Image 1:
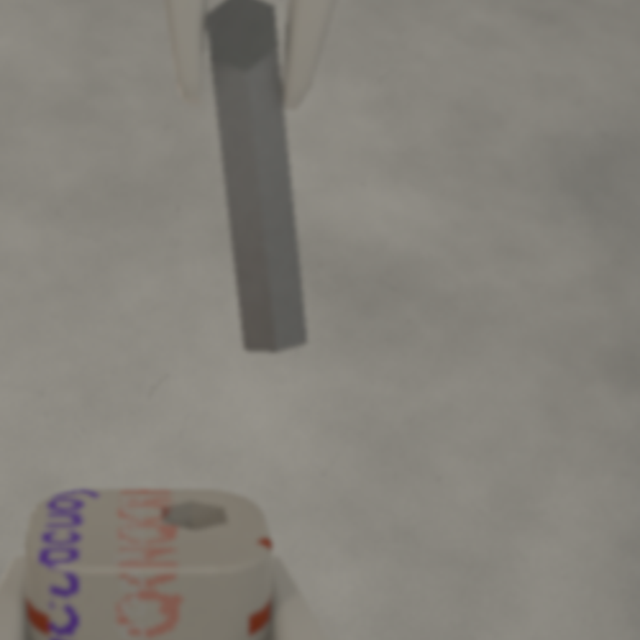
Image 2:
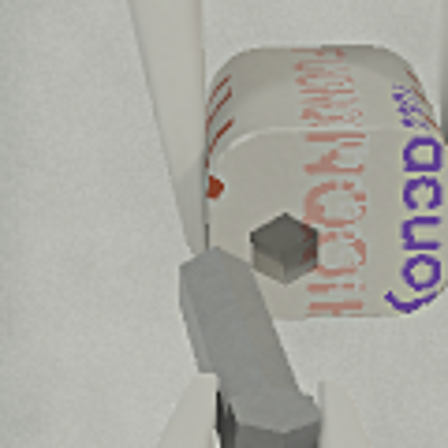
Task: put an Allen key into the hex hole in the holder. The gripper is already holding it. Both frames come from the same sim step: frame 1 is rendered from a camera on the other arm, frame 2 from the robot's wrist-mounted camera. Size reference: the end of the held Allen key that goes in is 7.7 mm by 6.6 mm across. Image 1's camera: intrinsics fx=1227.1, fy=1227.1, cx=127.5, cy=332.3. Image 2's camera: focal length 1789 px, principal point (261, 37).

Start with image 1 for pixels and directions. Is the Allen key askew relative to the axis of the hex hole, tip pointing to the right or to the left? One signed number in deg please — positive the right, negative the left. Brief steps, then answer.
Tip at (275, 344)
30 mm back along its center line: (243, 53)
If it were straight, that would be at (284, 51)
The difference has a component of 40.9 px to the left
At about 10.19 px/mm, that's 40.9 / 10.19 = 4.0 mm
Its back end leans asin(4.0 / 30) = 8° that way, so its tip points to the right
So: +8
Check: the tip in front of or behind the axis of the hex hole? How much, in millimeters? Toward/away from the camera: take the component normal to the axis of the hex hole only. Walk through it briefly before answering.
Image 1: tip at (275, 344), hex hole at (193, 515)
Image 2: tip at (213, 280), hex hole at (285, 249)
Let g be the gap along the axis, d the offset away from image 1's camera, and s the offset to the right in image 1
s ≈ 8.4 mm
In image 1 it looks 17.9 mm out along the axis: 0.92 g + 0.4 d - 0.01 s = 17.9
In image 2 it looks 2.1 mm out along the axis: 0.39 g + 0.9 d - 0.18 s = 2.1
Solving: g = 21.9 mm, d = -5.5 mm
So: In front, 5.5 mm
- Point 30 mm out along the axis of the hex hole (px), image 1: (197, 257)
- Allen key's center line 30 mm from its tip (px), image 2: (267, 438)
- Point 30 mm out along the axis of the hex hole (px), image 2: (301, 375)
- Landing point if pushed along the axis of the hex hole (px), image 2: (211, 198)
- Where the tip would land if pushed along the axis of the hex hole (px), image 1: (268, 537)
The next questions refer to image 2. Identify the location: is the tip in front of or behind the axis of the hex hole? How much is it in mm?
In front, 6.6 mm
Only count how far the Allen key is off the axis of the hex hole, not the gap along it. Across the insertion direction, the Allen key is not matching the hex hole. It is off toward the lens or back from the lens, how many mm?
Toward the lens, 6.6 mm.
